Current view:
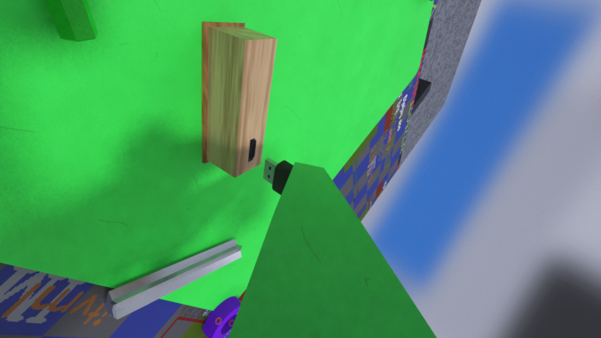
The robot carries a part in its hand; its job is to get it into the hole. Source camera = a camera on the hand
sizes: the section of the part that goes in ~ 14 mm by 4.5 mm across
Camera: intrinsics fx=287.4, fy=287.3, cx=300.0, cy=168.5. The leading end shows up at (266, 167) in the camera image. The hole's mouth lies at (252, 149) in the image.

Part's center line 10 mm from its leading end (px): (279, 175)
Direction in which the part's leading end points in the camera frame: [-0.78, -0.48, 0.39]
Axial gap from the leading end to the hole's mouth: 10.3 mm
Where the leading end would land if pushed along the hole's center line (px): (253, 159)

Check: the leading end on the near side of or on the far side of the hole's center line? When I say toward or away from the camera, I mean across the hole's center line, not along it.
Far side

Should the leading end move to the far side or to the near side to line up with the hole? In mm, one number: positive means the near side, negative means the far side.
5.9

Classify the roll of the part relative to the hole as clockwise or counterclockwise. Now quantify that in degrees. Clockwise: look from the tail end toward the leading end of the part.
4° counterclockwise

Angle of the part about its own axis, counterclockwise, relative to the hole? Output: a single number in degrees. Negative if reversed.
4

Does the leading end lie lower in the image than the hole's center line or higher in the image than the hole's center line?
Lower

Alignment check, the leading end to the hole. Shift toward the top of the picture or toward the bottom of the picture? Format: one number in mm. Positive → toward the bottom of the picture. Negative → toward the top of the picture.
-4.6
